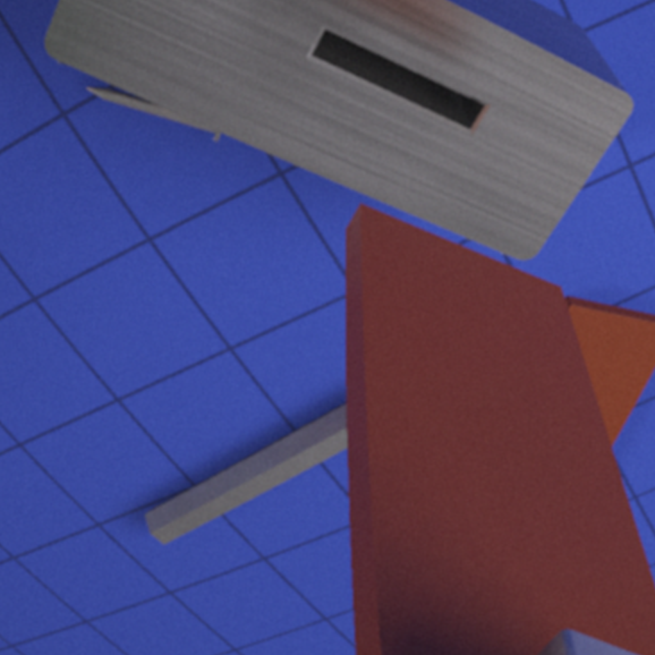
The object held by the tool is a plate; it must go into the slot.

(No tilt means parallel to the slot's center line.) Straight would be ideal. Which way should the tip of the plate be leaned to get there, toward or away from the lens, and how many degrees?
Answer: Away from the lens, 2°

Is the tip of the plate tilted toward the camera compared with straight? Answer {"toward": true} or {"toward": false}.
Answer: {"toward": true}

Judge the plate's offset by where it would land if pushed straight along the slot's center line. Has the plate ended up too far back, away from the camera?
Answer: Yes

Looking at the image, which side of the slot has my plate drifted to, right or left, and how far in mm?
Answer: Right, 3.6 mm

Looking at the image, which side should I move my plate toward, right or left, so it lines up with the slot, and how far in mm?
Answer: Left, 3.6 mm
